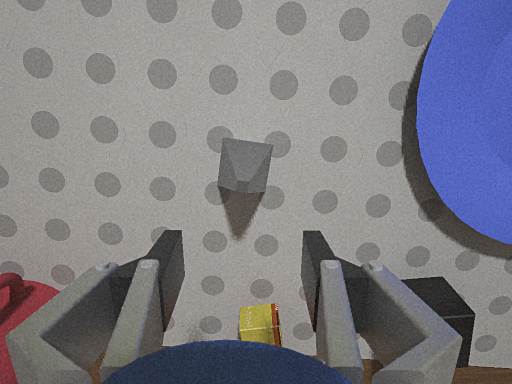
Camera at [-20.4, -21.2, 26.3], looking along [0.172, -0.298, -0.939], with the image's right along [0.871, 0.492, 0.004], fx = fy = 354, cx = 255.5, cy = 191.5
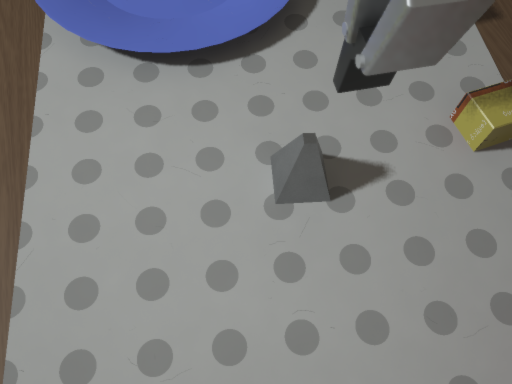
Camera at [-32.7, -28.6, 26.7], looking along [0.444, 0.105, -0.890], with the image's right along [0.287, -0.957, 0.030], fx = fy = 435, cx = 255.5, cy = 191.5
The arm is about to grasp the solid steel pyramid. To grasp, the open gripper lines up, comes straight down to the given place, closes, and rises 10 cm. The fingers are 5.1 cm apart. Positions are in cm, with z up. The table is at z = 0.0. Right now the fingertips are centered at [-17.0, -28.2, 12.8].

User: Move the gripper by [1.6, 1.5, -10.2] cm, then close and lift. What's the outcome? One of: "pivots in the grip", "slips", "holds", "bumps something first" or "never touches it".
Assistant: bumps something first
